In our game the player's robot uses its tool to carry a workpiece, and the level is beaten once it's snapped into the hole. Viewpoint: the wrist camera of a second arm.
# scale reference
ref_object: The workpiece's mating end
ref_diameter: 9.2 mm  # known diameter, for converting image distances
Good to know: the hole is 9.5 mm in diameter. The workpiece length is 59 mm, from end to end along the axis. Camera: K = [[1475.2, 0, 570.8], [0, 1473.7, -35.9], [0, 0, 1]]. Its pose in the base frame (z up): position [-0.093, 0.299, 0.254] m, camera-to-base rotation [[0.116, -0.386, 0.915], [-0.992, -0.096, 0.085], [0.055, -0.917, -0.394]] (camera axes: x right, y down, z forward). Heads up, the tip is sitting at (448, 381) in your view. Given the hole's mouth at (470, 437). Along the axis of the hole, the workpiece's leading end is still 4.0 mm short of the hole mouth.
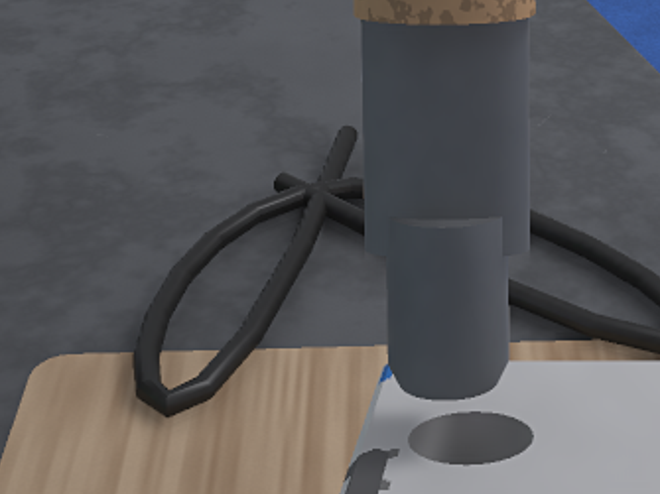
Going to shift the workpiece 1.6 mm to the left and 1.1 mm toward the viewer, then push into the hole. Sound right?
No. That move goes the wrong way. Shift the workpiece 1.6 mm to the right and 1.1 mm toward the viewer. Then push it straight in.
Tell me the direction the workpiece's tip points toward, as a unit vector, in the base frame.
[-0.29, -0.09, -0.95]
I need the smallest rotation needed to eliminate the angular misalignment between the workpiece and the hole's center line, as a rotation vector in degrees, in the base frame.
[0, 0, 0]
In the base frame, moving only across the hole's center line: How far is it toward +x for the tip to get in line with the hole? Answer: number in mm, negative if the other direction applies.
-0.8
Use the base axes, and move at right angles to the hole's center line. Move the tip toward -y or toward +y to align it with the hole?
-y
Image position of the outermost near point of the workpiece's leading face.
(448, 400)
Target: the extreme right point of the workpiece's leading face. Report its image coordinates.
(498, 379)
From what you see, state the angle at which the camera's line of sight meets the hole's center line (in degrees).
66°
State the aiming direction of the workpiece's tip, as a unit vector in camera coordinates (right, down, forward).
[0.00, 0.99, 0.11]
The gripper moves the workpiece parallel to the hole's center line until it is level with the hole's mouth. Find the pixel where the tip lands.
(449, 431)
